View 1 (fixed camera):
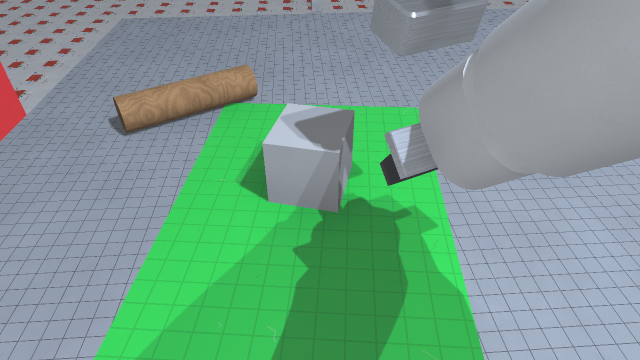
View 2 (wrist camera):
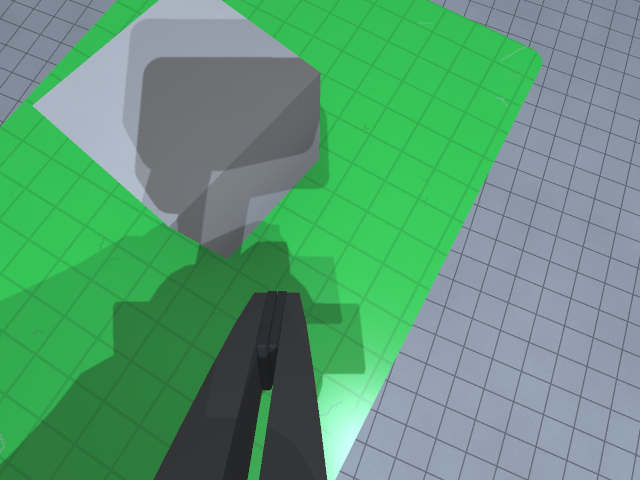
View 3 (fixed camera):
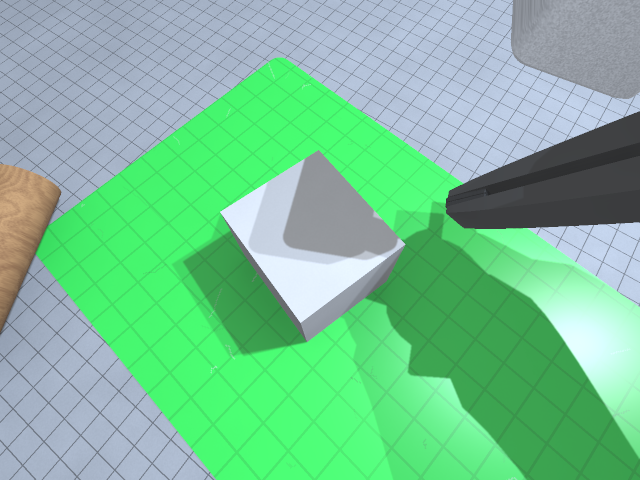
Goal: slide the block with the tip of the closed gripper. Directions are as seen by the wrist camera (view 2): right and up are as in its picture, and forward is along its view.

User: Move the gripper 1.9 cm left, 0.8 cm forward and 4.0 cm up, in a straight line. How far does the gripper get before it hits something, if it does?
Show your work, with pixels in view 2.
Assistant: Path of the gripper's tip: [279, 311] to [219, 172]
Height above the table: 4.1 cm to 4.1 cm
After 3.0 cm, a finger hits the block at [213, 192].
Answer: About 3.0 cm
